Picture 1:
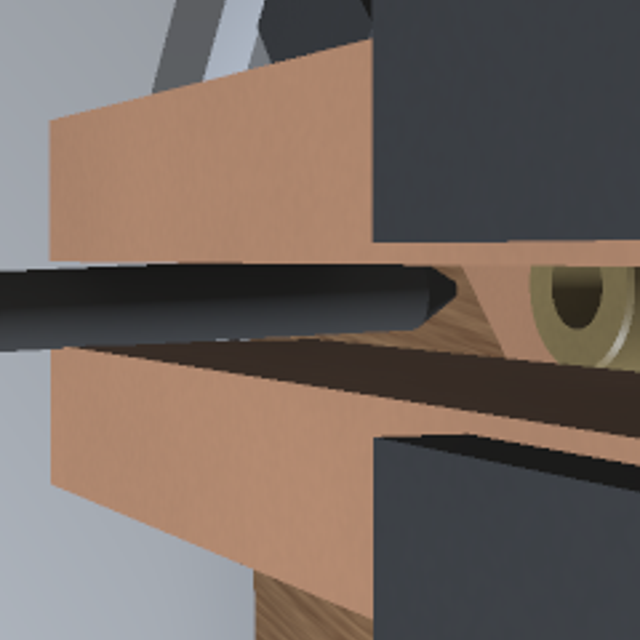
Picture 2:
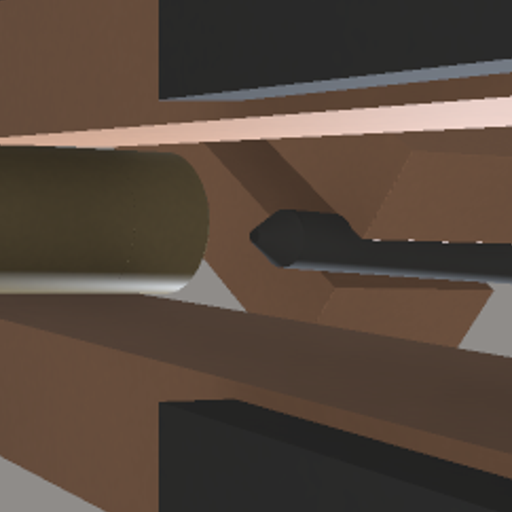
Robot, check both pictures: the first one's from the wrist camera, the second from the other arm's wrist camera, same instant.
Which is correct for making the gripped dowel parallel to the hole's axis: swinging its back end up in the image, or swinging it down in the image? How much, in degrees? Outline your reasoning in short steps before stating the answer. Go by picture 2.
Tip at [254, 236]
30 mm back along its center line: [470, 253]
If it were straight, that would be at [470, 241]
The difference has a component of 11.6 px down in the image
At about 8.94 px/mm, that's 11.6 / 8.94 = 1.3 mm
Its back end leans asin(1.3 / 30) = 2° that way, so its tip points up in the image
=> 2° up

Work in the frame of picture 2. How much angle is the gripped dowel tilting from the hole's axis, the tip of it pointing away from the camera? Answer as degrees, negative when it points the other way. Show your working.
Tip at [254, 236]
30 mm back along its center line: [470, 253]
If it were straight, that would be at [470, 241]
The difference has a component of 0.5 px closer to the camera
At about 7.27 px/mm, that's 0.5 / 7.27 = 0.1 mm
Its back end leans asin(0.1 / 30) = 0° that way
=> 0

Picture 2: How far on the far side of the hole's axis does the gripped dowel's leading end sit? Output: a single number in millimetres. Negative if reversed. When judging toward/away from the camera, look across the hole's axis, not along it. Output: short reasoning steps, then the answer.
Picture 2: tip at [254, 236], hole at [166, 222]
Picture 1: tip at [453, 289], hole at [576, 285]
Let g be the gap along the axis, d the offset away from picture 2's camera, and s the offset downward in picture 2
s ≈ 1.1 mm
In picture 2 it looks 8.9 mm out along the axis: 0.8 g - 0.6 d = 8.9
In picture 1 it looks 0.2 mm across the axis (down is positive): 0.6 d + 0.8 s = 0.2
Solving: g = 10.3 mm, d = -1.1 mm
=> -1.1

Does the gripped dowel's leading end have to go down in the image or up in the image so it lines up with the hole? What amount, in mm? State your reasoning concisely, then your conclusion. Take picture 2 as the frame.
Tip at [254, 236], hole at [166, 222]
Gap along the axis ≈ 10.2 mm
Pushed straight in, it lands at [173, 234]
Its miss has a component of 10.8 px down in the image
Scale that way ≈ 9.83 px/mm
Offset = 10.8 / 9.83 = 1.1 mm
=> 1.1 mm up
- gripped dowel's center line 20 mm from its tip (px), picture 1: [219, 300]
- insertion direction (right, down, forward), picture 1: [0.97, -0.01, 0.23]
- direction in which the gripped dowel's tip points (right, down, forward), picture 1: [0.98, -0.05, 0.20]
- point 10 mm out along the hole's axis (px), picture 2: [245, 225]
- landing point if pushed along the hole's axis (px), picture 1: [565, 288]
